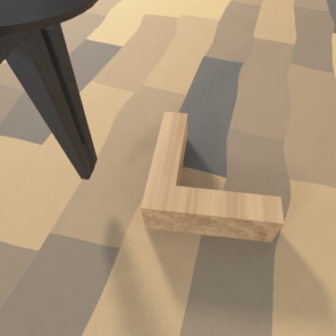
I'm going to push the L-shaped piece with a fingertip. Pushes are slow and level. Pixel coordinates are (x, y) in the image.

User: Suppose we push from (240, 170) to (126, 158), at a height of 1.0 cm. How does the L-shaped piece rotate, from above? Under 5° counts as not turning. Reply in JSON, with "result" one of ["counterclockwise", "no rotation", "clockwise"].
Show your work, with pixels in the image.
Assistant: In the image, it goes mostly left.
The center of mass is at (190, 185).
The push's line passes above the center of mass.
Pushing left, above the center of mass, turns it counterclockwise.
Answer: {"result": "counterclockwise"}
